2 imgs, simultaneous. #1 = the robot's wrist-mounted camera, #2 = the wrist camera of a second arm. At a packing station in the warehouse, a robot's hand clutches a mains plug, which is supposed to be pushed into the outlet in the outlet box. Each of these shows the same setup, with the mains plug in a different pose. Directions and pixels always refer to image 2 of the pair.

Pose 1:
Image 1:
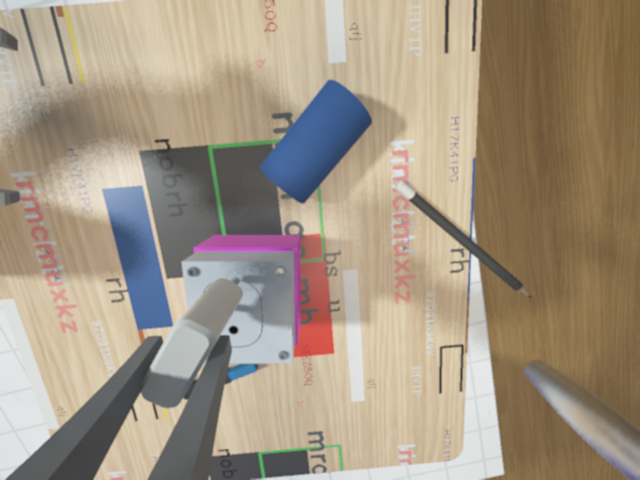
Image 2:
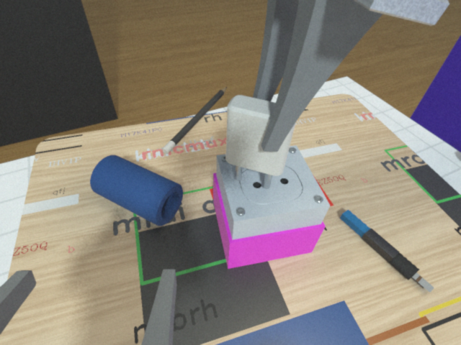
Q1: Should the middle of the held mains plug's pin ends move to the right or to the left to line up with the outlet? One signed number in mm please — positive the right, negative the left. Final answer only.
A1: 12.0
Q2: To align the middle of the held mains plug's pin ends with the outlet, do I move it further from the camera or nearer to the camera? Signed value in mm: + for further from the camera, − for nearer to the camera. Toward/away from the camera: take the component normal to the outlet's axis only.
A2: 6.1
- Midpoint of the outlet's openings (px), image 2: [270, 183]

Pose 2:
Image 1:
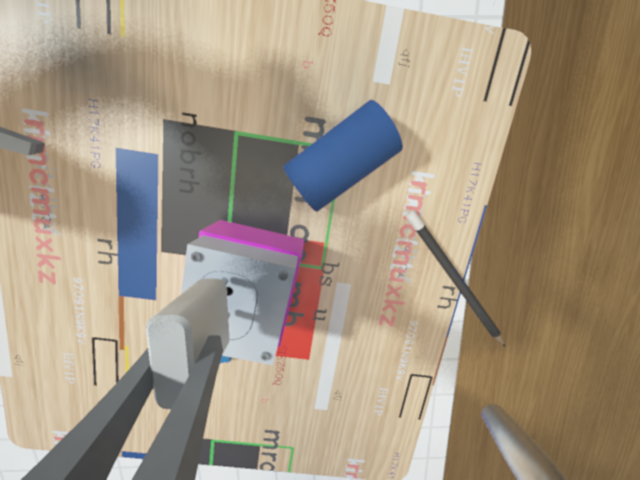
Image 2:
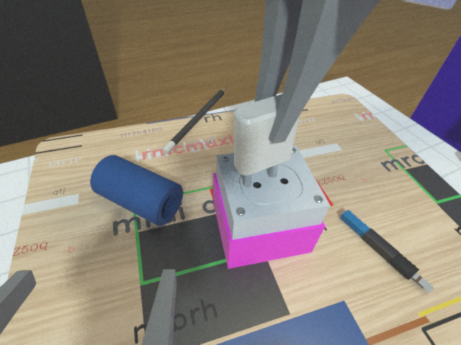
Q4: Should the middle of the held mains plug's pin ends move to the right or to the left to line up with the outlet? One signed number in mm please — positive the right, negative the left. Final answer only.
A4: 6.8
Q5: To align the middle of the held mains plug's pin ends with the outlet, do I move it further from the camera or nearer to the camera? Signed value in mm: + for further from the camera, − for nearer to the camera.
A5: 3.2
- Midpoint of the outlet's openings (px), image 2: [270, 183]

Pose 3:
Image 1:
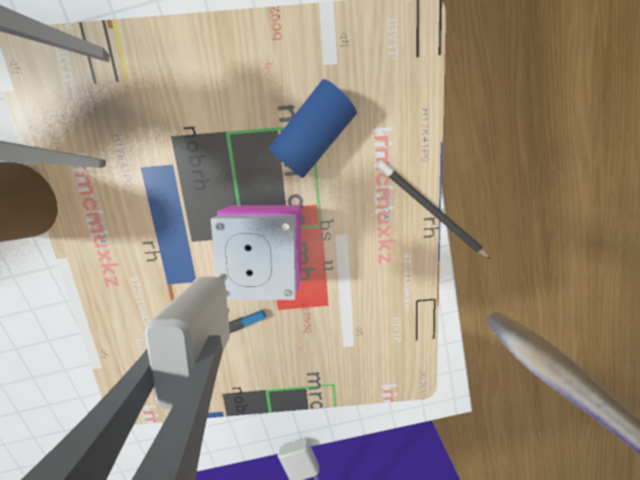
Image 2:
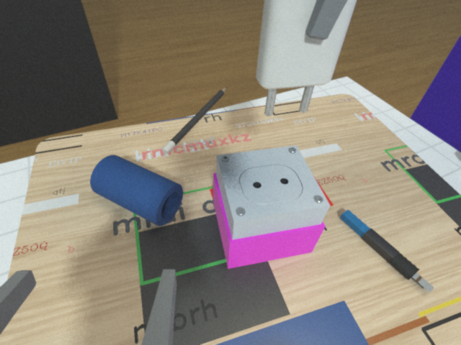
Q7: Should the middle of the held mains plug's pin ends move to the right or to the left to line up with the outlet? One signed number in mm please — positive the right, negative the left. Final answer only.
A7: 0.0
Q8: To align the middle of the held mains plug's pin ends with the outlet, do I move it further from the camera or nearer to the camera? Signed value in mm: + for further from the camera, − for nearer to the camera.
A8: 0.0
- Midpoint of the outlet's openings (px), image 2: [270, 183]
